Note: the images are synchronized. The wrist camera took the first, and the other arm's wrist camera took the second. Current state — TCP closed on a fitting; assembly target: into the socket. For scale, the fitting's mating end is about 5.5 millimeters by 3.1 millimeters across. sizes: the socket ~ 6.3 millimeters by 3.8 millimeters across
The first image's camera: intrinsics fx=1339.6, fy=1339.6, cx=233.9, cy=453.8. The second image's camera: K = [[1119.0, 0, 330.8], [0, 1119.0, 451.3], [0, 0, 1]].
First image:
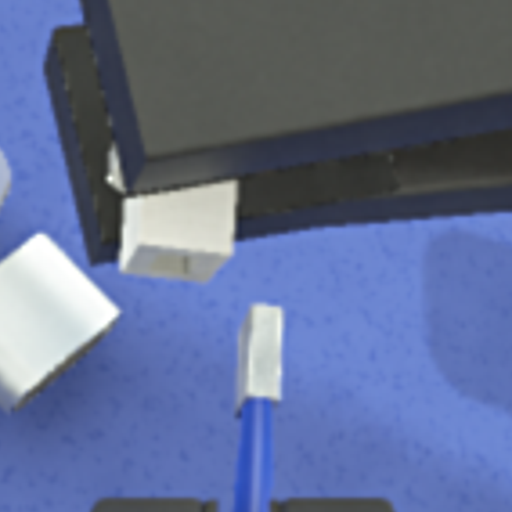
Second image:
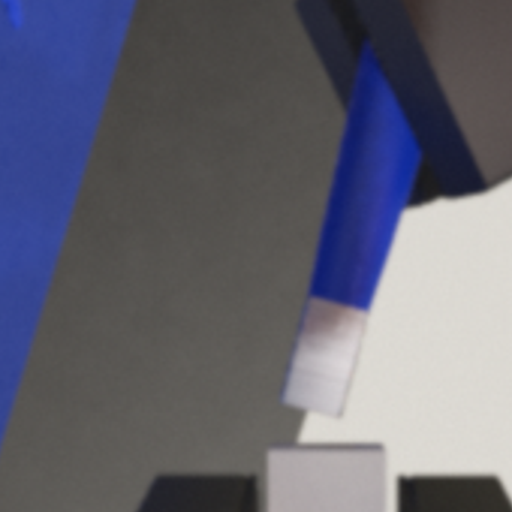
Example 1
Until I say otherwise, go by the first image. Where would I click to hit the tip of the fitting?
[260, 318]
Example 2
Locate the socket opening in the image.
[174, 264]
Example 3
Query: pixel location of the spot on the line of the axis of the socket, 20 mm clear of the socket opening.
[160, 483]
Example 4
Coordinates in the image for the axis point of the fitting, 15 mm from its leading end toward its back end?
[253, 468]
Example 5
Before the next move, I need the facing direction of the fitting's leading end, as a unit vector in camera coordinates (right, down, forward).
[0.05, -0.92, 0.39]
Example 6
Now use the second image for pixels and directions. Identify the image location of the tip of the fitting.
[309, 410]
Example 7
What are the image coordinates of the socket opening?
[327, 446]
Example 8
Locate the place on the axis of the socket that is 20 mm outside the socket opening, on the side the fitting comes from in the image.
[327, 229]
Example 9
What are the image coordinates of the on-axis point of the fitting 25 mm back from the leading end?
[387, 125]
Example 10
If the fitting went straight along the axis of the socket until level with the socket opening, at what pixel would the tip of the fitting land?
[309, 454]
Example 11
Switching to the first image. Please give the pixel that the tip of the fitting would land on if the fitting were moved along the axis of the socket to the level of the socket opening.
[262, 279]
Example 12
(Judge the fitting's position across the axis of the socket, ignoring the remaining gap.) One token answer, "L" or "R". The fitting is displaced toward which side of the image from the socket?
R
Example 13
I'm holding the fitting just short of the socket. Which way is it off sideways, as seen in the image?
Right.
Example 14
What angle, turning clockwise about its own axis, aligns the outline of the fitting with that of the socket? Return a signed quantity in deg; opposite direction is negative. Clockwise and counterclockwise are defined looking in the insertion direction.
2
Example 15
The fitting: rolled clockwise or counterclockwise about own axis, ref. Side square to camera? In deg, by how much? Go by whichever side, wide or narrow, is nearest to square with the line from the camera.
Hard to tell from this view: somewhere between 20° clockwise and 9° counterclockwise. A closer look or another angle would help.
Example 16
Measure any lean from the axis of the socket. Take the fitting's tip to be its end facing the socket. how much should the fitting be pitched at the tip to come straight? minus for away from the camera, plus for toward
+16°
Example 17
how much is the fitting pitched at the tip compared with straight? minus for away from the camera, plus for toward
-16°
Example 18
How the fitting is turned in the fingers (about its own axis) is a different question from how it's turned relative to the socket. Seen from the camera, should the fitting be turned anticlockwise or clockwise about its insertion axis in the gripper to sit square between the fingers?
Anticlockwise
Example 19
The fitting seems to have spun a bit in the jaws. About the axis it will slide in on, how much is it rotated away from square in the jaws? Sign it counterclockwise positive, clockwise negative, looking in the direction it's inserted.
-13°
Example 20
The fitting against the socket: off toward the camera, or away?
away
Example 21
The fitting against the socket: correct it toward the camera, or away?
toward the camera
